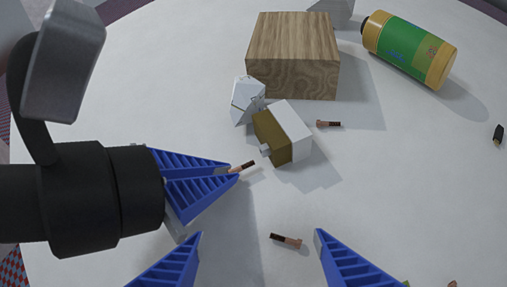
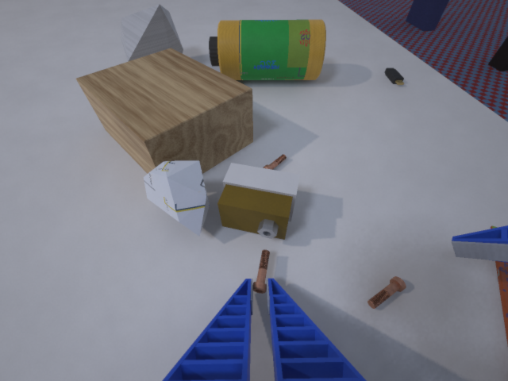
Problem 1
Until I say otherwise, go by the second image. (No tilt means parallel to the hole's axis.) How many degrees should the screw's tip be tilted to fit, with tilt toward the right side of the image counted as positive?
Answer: 3°
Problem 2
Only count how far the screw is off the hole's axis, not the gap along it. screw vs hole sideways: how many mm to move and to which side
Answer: 2.0 mm, left
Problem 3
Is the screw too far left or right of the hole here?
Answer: right
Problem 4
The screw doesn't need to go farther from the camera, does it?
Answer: No, it doesn't.
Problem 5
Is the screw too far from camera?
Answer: Yes
